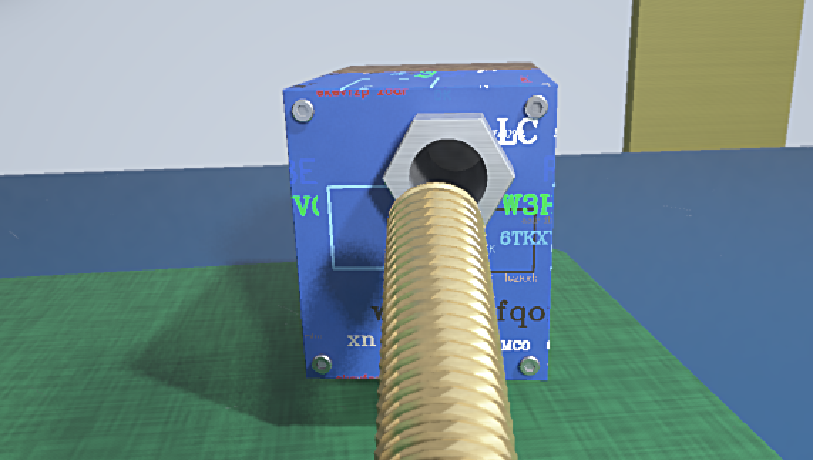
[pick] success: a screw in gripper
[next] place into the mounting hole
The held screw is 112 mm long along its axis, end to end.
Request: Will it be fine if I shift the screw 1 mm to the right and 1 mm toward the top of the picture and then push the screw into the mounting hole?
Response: Not yet. Tilt the screw's rear end 5° to the left and 17° toward the top of the picture, pivoting on its leading end. Then make that move, and push it straight in.
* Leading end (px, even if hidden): (434, 223)
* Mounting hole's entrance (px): (448, 178)
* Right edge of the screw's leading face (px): (479, 222)
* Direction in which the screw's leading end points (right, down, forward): [-0.01, -0.61, 0.79]
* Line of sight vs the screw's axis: 31°
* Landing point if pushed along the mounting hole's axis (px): (444, 180)
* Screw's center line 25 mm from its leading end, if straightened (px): (426, 258)
